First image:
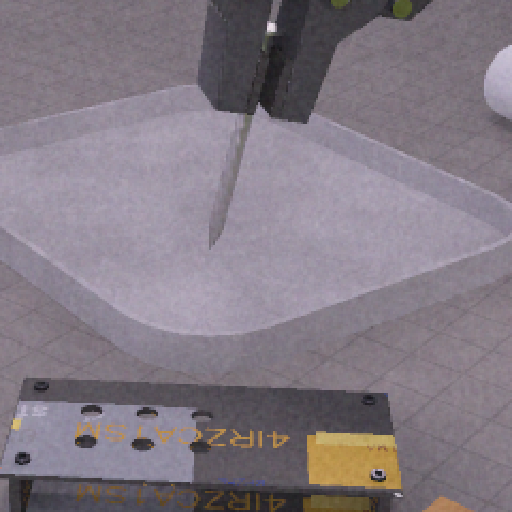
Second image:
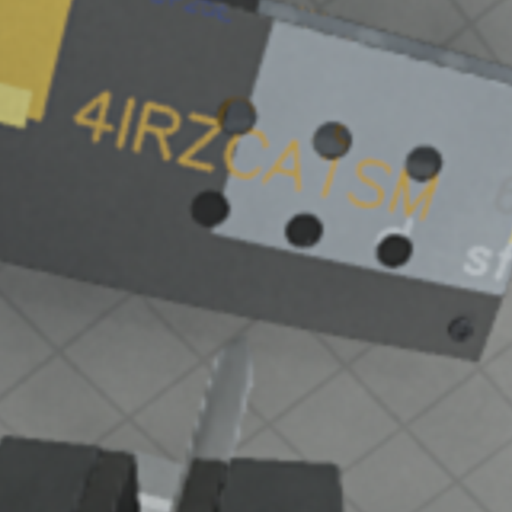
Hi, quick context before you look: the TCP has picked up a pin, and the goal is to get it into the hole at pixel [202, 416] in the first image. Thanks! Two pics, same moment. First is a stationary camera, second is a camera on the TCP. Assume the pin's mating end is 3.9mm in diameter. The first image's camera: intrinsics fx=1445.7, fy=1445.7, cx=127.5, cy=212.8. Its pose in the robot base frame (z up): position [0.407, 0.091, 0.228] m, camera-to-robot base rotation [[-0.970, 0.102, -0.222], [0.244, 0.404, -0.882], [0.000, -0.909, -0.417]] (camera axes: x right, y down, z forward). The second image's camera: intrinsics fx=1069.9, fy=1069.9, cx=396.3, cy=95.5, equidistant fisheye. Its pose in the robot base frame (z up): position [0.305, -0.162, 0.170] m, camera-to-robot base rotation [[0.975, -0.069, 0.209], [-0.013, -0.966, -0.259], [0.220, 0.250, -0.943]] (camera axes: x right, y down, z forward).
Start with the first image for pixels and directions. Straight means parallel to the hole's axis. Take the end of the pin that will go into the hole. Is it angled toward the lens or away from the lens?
Toward the lens
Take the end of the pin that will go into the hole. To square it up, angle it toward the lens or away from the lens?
Away from the lens
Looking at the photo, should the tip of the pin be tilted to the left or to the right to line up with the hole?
To the right.
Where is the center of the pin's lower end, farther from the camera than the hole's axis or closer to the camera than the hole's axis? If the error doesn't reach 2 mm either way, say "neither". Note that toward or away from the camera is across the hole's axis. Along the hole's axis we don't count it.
Closer
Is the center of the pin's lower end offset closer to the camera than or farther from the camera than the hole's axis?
Closer
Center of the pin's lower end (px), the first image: (210, 248)
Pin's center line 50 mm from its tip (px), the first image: (260, 54)
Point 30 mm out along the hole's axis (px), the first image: (204, 315)
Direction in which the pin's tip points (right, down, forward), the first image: [-0.21, 0.91, 0.36]
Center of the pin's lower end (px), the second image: (242, 336)
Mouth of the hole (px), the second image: (210, 208)
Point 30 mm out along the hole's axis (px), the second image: (224, 295)
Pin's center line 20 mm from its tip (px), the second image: (213, 444)
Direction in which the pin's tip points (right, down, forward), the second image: [0.00, -0.25, 0.97]
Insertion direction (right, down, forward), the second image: [-0.22, -0.25, 0.94]
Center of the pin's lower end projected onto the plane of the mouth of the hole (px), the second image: (212, 173)
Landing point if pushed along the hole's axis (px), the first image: (205, 427)
